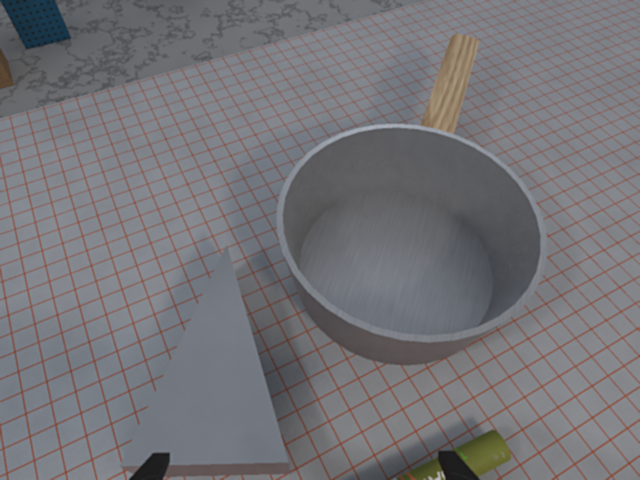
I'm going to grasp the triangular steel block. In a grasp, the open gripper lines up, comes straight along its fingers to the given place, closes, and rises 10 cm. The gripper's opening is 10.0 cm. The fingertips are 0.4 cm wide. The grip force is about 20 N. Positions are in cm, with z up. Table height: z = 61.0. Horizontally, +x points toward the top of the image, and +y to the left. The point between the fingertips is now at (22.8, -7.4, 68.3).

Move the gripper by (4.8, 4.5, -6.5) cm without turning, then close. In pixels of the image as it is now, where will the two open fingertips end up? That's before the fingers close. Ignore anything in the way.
(130, 382) and (316, 382)

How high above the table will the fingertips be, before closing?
0.8 cm

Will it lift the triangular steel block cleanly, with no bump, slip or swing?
No.
